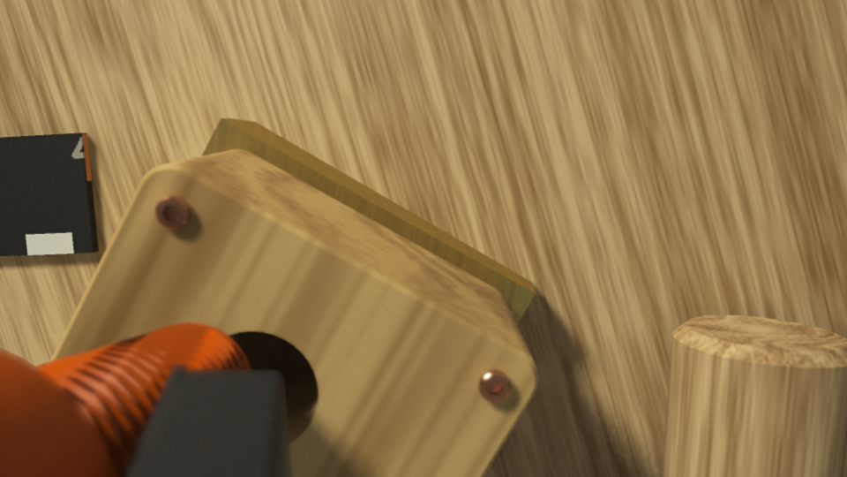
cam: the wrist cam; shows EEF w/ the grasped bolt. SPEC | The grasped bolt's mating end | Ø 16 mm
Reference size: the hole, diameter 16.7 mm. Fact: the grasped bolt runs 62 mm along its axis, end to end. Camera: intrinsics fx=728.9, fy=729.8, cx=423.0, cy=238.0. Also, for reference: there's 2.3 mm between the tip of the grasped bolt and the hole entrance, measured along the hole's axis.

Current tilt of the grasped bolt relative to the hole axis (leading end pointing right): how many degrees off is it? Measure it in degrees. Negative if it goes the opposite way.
2
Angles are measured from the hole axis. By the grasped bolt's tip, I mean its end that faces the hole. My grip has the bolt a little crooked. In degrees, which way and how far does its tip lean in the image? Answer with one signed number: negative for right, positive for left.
-2°
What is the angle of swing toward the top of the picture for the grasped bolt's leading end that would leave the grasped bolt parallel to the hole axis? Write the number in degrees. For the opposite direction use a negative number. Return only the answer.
10
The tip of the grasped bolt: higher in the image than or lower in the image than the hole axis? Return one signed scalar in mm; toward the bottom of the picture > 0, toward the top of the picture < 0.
-2.2
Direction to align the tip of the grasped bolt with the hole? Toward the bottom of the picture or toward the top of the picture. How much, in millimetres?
down, 2.2 mm
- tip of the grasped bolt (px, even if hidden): [192, 383]
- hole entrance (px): [254, 392]
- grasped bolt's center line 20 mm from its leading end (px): [125, 422]
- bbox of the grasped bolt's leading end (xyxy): [136, 326, 249, 440]
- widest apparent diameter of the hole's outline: 129 px
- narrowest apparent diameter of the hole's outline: 120 px
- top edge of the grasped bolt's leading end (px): [193, 326]
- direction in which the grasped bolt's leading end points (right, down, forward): [0.02, 0.01, 1.00]
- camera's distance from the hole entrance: 9.9 cm
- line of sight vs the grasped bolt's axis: 21 degrees
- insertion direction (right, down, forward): [-0.01, -0.17, 0.99]
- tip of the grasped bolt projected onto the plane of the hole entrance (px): [198, 376]
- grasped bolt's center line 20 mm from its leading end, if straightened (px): [132, 457]
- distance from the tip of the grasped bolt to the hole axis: 7.5 mm
